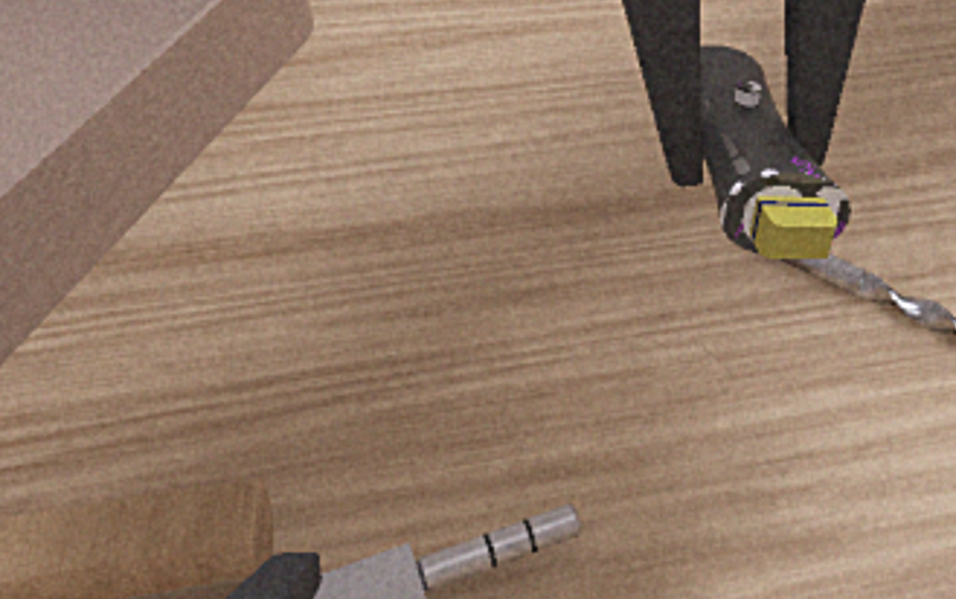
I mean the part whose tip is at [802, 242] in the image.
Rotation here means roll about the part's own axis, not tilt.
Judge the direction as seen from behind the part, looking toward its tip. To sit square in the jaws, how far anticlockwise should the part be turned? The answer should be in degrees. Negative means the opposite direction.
-11
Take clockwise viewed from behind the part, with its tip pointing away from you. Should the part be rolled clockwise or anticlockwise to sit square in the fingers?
clockwise
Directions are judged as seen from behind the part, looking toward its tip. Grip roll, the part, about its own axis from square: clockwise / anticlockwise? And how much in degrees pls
anticlockwise, 11 degrees
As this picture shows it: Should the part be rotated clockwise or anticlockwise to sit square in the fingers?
anticlockwise
